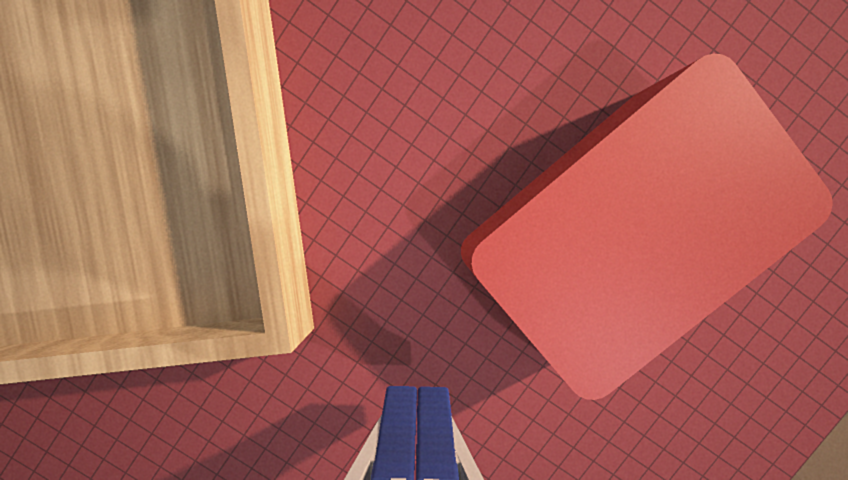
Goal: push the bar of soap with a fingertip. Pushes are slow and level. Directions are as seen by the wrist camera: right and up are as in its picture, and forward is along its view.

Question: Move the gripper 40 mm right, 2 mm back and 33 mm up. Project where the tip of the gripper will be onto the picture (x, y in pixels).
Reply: (546, 294)

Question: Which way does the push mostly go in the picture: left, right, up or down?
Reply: right

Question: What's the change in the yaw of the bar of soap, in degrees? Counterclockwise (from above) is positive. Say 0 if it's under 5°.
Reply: 0

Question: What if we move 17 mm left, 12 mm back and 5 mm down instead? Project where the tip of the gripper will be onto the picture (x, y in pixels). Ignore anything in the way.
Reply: (354, 435)

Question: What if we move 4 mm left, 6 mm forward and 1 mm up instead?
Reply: (405, 386)
